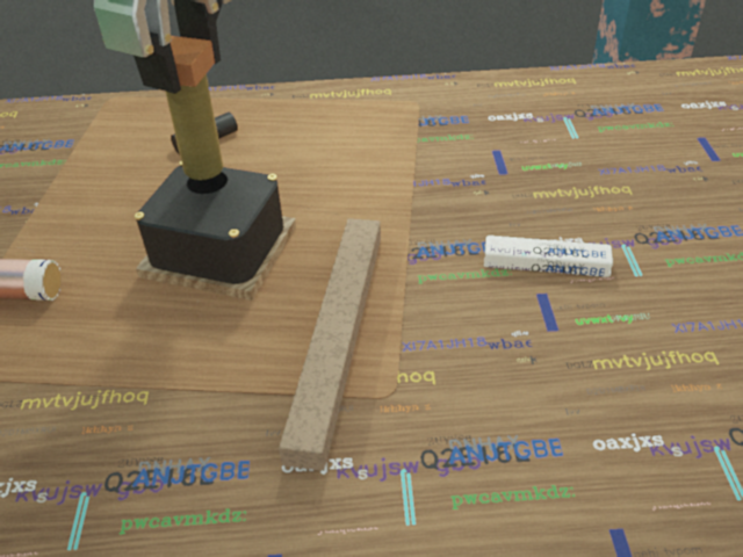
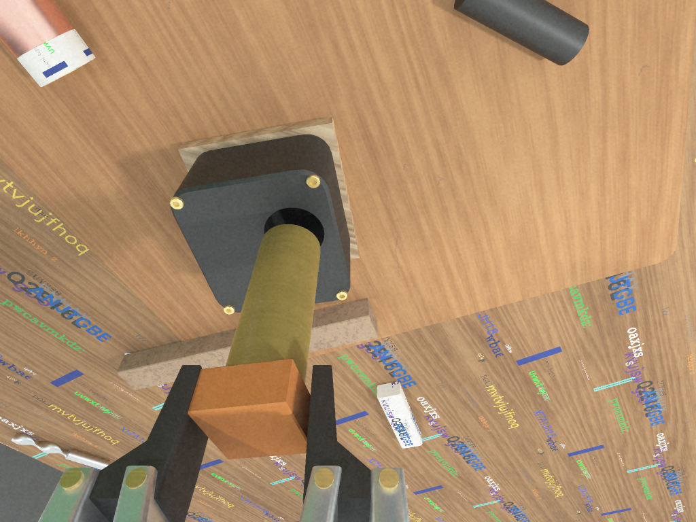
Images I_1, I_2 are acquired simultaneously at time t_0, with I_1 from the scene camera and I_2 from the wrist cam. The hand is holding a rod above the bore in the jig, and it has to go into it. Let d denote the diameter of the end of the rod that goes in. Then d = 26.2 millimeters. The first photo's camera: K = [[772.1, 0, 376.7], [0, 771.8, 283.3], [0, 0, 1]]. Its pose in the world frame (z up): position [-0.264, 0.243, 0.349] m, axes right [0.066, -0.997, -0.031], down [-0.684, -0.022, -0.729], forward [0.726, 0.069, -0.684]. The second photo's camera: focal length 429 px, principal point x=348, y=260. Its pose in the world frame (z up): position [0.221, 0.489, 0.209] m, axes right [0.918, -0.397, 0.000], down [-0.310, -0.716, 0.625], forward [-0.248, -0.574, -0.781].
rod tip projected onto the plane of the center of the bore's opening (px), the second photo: x=293, y=233
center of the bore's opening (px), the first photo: x=207, y=181
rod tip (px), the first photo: x=203, y=167
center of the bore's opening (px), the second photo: x=294, y=233
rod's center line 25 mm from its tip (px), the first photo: x=196, y=135
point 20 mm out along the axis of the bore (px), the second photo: x=289, y=260
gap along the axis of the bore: 11.7 mm

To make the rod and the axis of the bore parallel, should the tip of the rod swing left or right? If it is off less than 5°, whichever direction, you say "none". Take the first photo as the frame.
none
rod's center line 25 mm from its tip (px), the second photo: x=282, y=288
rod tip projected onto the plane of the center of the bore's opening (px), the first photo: x=206, y=181
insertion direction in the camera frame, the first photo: [0.03, 0.73, 0.68]

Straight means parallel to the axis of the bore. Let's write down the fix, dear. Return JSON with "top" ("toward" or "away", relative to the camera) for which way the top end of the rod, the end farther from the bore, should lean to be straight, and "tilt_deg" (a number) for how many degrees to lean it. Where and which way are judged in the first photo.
{"top": "away", "tilt_deg": 3}

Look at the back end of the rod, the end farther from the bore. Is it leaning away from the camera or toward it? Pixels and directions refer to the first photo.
Toward it
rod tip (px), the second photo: x=290, y=248
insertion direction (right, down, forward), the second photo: [0.00, -0.63, 0.78]
